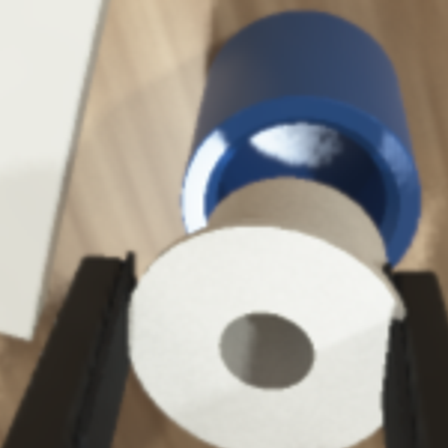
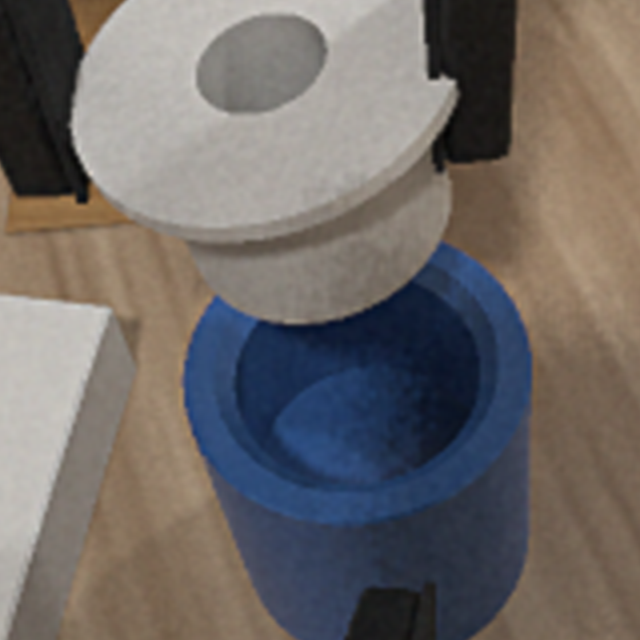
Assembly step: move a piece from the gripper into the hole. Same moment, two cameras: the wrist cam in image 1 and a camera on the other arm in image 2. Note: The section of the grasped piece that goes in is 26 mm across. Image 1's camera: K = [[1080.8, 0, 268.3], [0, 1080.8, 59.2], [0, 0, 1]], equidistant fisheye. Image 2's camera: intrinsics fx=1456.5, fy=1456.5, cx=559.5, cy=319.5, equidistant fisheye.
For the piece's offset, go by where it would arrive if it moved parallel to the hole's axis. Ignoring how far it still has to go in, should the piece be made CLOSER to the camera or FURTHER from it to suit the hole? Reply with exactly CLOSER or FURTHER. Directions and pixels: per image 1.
FURTHER
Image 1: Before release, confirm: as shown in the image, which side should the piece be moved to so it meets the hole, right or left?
Right
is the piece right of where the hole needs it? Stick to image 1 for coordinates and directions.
no
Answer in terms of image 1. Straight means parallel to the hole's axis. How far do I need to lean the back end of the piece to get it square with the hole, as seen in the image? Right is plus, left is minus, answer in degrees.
7.7°
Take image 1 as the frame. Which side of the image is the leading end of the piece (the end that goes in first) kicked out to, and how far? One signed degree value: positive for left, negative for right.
-7.7°
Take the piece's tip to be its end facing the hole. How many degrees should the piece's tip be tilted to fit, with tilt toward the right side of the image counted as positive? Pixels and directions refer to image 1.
-7.7°
